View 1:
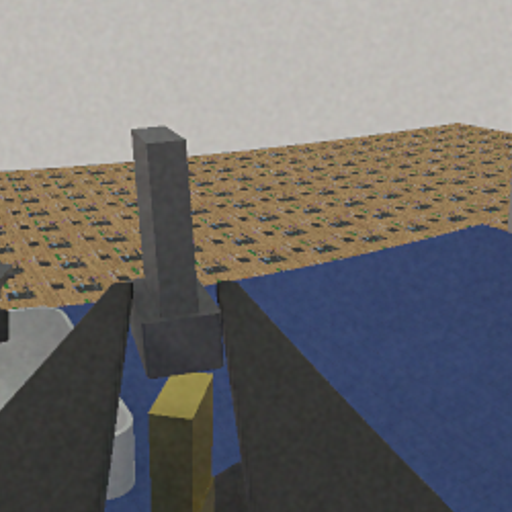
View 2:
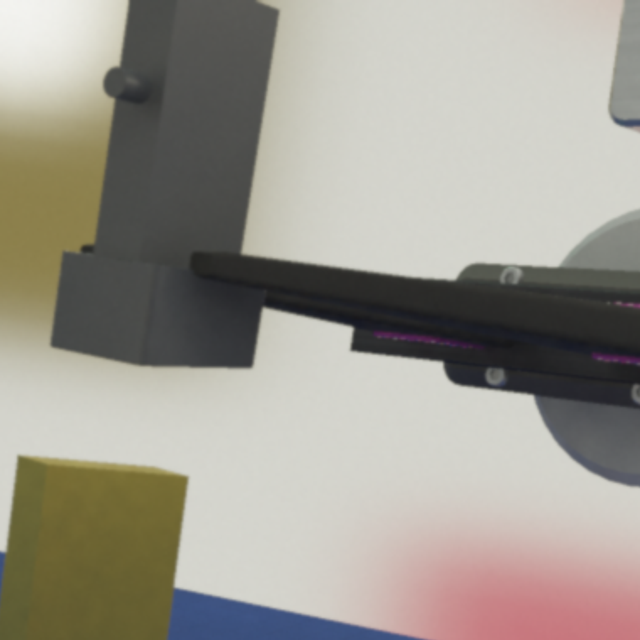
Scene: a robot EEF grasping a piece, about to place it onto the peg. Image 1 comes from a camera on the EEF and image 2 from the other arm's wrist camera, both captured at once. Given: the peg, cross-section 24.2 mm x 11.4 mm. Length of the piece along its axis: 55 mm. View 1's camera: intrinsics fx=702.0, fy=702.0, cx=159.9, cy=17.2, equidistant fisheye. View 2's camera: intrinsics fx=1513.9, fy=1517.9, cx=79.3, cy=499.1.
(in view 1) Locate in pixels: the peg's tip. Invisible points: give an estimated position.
[182, 392]

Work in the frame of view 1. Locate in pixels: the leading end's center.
[174, 347]

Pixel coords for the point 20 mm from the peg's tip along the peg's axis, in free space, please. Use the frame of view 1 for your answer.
[182, 327]

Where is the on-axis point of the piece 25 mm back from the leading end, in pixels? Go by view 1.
[166, 255]

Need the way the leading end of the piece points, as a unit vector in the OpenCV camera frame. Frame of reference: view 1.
[0.08, 1.00, -0.03]

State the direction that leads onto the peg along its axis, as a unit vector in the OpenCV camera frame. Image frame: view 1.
[0.02, 1.00, 0.01]

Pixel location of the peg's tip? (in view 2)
[103, 465]

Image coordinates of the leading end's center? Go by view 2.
[154, 358]

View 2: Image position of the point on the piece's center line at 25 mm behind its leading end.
[178, 194]

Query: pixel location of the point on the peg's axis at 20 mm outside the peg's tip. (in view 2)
[120, 335]

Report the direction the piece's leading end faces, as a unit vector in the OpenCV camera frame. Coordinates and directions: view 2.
[-0.14, 0.97, 0.18]

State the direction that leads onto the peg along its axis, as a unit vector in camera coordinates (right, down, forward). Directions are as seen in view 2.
[-0.13, 0.99, 0.11]

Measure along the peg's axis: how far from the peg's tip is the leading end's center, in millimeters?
17 mm

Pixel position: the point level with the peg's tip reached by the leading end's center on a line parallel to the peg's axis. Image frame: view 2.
[139, 468]

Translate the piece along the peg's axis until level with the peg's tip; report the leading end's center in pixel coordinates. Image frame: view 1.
[175, 404]

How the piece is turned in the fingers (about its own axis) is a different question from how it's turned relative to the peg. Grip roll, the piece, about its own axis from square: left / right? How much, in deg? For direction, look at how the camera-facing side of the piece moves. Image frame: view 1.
11° right

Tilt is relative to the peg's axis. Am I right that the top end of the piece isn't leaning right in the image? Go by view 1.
Yes

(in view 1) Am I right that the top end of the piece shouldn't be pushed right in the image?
No

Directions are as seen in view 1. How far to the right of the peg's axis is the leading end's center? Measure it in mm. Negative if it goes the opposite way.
-2

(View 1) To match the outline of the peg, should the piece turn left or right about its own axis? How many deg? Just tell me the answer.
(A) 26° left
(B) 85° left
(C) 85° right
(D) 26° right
A

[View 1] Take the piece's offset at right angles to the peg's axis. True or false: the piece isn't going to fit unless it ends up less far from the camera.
False

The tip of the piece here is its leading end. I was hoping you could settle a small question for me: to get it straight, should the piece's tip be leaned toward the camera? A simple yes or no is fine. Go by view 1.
No

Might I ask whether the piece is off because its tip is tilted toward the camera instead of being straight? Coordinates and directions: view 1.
Yes

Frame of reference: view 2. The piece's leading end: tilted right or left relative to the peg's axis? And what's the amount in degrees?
1° left

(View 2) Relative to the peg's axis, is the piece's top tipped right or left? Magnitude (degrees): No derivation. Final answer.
1° right
